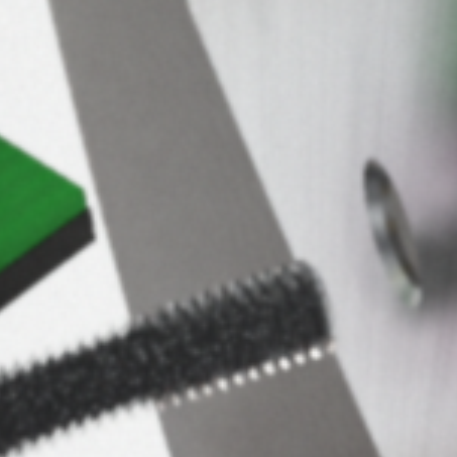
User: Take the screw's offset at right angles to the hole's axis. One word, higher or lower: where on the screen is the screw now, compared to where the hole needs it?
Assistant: lower
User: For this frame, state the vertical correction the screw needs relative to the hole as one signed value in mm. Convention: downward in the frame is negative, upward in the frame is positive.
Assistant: +3.5 mm
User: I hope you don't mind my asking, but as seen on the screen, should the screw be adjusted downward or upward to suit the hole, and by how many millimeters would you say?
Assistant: Upward, 3.5 mm
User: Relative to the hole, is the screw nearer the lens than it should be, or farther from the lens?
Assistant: Farther
